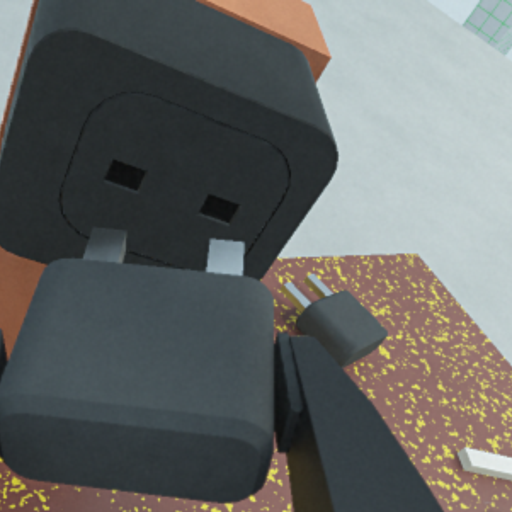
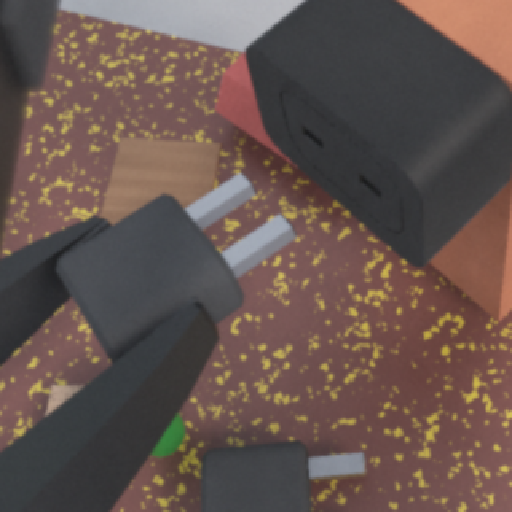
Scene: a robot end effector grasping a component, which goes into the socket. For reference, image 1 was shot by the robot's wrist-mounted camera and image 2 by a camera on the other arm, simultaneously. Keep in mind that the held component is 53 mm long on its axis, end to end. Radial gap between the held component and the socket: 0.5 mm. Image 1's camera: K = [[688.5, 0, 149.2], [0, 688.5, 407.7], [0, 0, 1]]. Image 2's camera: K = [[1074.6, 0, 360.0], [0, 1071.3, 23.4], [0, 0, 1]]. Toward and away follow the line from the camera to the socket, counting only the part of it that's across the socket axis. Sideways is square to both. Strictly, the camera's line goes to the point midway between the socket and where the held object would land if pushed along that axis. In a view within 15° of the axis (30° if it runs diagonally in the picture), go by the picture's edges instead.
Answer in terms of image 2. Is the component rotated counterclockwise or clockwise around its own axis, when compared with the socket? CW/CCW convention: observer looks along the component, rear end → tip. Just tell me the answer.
counterclockwise
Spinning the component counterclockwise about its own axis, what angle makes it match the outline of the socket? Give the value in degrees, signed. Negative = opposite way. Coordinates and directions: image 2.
-21
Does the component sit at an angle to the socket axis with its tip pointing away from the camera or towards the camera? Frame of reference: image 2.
towards
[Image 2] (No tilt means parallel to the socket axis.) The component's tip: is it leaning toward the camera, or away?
toward
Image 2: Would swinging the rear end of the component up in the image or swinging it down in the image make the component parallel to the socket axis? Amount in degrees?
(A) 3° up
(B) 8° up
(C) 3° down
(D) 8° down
D
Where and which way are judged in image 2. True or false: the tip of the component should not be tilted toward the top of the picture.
False
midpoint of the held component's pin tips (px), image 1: [167, 242]
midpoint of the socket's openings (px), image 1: [173, 193]
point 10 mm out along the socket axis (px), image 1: [175, 222]
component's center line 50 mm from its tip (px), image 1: [130, 445]
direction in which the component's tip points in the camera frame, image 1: [0.12, -0.73, 0.67]
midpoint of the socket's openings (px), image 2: [341, 162]
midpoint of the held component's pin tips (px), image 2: [269, 203]
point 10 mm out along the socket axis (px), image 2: [314, 186]
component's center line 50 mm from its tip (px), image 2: [97, 316]
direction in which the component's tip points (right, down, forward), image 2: [0.80, -0.50, 0.33]
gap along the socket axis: 22 mm
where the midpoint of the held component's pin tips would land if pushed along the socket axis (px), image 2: [330, 148]
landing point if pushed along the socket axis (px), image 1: [164, 175]
